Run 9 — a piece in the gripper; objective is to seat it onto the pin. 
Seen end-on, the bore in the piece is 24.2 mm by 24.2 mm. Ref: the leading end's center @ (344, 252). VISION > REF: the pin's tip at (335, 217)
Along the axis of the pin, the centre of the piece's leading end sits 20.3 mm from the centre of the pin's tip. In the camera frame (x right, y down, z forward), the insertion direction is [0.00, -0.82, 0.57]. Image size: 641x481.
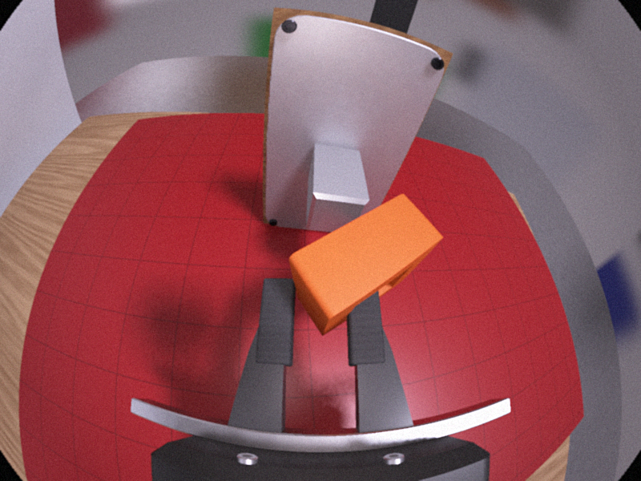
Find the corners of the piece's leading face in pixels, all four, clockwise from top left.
(287, 255), (404, 191), (375, 250), (297, 298)
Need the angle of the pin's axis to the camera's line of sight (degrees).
49.9°
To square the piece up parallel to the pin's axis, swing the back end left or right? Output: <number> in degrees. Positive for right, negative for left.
-31.9
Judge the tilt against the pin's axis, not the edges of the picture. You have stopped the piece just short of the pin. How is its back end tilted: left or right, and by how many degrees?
Right, 31.9°
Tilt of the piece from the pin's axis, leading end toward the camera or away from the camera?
toward
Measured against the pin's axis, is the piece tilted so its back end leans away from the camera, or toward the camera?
away
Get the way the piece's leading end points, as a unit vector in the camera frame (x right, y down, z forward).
[-0.54, -0.75, 0.39]
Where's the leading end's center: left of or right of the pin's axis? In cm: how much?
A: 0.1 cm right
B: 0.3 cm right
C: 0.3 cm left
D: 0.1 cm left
B
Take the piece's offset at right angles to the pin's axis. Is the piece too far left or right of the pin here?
right
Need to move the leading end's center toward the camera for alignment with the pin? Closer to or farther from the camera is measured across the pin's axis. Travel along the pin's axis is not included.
no
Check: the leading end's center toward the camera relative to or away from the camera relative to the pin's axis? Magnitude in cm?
toward, 0.4 cm
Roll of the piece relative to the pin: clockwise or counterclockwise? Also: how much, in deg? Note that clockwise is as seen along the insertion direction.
counterclockwise, 10.0°
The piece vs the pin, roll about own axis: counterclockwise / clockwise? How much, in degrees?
counterclockwise, 10.0°
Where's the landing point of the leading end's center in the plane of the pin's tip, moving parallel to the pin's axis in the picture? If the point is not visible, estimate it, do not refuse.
(342, 211)
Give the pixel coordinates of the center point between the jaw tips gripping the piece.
(320, 283)
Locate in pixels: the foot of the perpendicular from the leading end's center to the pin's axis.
(337, 257)
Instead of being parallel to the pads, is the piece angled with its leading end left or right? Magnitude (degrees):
left, 32.8°
